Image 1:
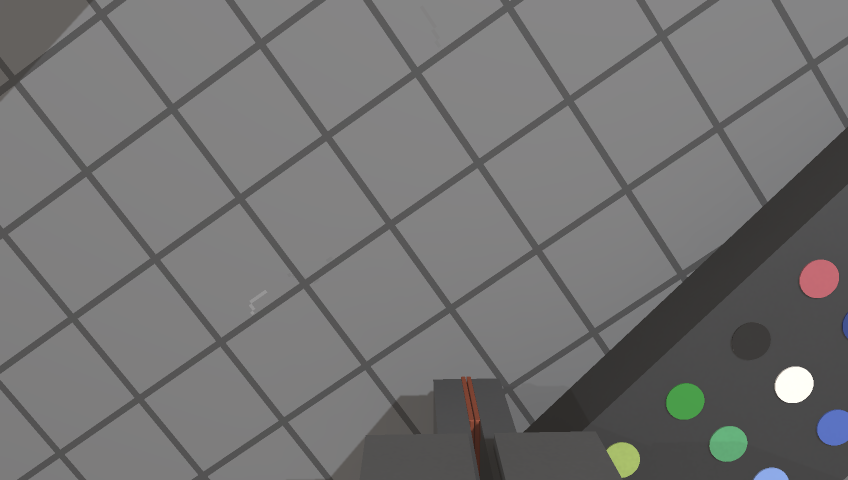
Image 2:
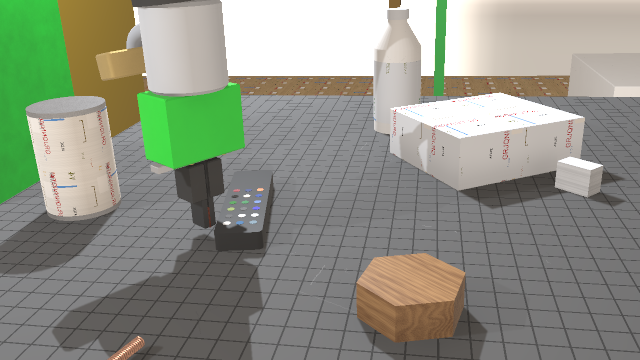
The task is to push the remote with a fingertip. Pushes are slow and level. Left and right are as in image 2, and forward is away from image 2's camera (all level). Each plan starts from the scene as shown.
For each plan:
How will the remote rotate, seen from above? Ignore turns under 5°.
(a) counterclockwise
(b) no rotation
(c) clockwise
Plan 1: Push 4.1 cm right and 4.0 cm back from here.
a
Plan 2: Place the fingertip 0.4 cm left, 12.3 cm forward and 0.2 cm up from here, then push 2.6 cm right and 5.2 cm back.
c
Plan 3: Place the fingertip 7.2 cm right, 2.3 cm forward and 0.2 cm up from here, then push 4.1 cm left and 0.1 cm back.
c
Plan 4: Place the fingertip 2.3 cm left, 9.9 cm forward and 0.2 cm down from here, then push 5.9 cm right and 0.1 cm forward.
c
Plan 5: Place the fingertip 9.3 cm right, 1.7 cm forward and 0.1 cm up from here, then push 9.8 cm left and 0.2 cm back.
c
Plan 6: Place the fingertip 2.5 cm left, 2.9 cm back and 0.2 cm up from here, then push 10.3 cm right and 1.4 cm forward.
a
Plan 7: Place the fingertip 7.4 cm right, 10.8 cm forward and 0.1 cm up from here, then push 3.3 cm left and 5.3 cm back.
a
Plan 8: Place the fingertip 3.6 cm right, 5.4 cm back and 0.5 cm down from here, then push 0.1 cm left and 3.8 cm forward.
b
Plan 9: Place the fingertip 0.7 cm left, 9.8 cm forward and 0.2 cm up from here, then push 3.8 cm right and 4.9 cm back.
c
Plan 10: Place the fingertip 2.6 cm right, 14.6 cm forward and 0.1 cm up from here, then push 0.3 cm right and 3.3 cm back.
b
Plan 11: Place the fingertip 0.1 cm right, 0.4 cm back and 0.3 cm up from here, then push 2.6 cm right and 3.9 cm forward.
a
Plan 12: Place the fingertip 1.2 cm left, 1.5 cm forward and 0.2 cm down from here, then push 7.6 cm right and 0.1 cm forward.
a
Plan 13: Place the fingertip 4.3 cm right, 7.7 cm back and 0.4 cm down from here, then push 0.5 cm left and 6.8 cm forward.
b
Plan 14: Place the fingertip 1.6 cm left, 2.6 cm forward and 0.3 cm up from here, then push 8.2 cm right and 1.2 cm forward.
a
